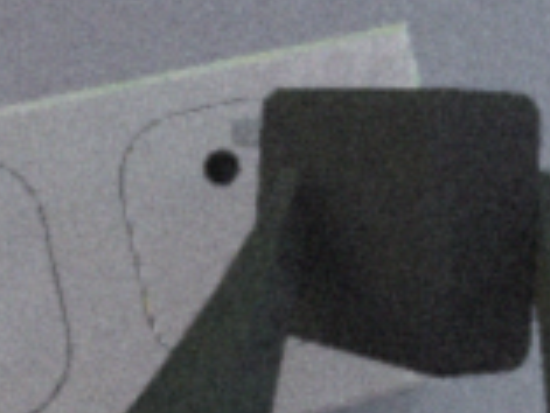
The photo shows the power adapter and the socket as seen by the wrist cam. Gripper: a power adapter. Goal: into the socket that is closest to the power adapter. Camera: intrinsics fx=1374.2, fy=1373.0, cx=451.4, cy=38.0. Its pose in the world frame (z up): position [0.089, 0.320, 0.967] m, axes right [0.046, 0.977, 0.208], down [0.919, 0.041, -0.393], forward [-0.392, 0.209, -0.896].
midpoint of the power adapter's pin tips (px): x=238, y=198
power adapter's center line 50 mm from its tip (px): x=454, y=228
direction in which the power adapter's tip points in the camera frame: [-0.61, 0.02, 0.79]
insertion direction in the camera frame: [-0.28, 0.13, 0.95]
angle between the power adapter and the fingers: 41 degrees

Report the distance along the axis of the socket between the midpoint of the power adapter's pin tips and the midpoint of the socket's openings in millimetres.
Can't tell exactly when looking along the axis: probably 6 to 28 mm. A side view would settle it.
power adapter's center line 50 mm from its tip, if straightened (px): x=301, y=190

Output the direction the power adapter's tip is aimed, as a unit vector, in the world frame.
[-0.32, -0.43, -0.84]

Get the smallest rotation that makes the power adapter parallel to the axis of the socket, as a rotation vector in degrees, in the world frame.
[21, -4, -5]

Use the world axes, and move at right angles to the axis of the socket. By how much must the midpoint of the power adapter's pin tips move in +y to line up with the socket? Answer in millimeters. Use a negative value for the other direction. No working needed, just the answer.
1

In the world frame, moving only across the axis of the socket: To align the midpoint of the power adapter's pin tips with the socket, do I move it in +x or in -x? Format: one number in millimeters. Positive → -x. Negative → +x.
-4

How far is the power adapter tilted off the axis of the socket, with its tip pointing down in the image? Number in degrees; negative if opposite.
-5

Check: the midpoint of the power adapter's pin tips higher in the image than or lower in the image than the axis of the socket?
higher

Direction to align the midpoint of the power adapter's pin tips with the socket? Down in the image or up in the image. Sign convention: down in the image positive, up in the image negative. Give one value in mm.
5

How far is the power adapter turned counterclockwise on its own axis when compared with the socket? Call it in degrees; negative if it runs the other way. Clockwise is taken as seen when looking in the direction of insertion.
-14

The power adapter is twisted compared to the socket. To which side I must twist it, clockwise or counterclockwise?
Counterclockwise

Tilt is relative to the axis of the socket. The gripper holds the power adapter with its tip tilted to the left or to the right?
The tip is tilted to the left.

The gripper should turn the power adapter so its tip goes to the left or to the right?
So the tip goes to the right.

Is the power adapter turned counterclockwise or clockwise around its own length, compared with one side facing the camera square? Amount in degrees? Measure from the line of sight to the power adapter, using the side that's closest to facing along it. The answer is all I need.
counterclockwise, 7 degrees
